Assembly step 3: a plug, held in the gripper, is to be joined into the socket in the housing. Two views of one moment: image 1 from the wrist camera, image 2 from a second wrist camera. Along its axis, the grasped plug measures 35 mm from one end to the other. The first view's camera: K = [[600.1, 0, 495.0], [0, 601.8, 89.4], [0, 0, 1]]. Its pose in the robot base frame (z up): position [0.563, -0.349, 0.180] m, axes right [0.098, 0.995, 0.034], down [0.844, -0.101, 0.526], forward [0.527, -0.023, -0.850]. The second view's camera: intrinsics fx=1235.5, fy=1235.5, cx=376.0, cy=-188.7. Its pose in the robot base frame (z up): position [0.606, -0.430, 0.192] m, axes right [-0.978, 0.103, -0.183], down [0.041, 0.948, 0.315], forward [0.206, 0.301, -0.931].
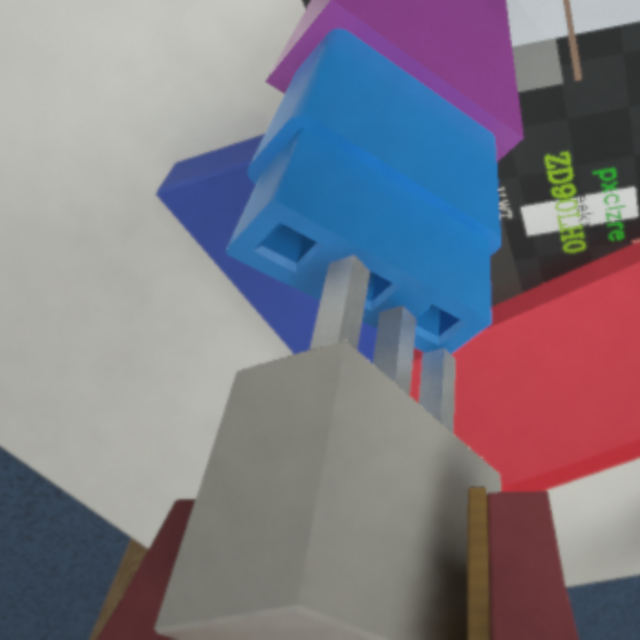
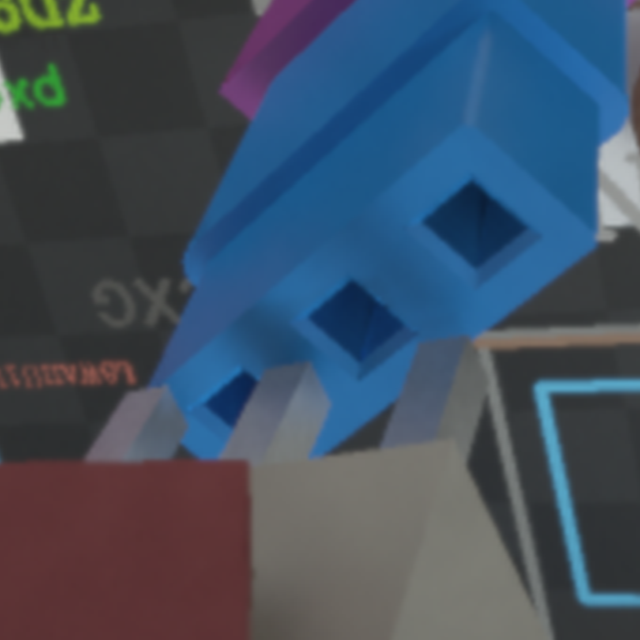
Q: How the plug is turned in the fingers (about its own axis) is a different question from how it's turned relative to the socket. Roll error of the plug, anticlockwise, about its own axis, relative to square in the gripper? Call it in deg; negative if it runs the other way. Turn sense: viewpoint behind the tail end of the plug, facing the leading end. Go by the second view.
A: 25.9
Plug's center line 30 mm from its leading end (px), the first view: (366, 599)
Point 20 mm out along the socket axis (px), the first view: (338, 441)
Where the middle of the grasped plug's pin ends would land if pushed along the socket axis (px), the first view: (399, 306)
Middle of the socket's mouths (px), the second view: (353, 328)
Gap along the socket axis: 2 mm
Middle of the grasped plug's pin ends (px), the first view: (398, 315)
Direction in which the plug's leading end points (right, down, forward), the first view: [-0.03, -0.61, 0.79]
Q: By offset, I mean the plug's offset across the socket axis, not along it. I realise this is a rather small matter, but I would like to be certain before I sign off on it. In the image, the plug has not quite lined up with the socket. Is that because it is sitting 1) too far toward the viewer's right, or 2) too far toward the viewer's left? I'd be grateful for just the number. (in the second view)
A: 2
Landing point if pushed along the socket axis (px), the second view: (303, 370)
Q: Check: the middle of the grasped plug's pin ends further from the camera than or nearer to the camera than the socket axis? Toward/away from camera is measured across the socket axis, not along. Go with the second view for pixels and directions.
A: Further
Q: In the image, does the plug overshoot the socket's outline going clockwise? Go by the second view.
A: Yes.
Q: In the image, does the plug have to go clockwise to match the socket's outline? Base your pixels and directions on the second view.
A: No.
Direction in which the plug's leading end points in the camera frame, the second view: [0.29, -0.30, 0.91]
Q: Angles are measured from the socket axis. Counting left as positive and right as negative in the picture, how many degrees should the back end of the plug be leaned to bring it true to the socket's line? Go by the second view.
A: -6.1°
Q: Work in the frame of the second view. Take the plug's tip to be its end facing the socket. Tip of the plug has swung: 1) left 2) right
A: 2
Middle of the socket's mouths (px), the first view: (366, 289)
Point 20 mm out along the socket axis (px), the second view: (278, 593)
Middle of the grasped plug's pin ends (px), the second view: (298, 386)
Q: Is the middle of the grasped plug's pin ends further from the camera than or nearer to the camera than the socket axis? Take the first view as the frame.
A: Further
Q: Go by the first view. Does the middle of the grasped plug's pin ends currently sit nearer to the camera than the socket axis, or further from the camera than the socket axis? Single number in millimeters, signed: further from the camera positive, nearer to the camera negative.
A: 3
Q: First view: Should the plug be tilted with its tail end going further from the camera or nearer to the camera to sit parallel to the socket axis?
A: Nearer
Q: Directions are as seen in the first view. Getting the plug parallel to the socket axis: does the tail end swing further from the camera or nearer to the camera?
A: Nearer
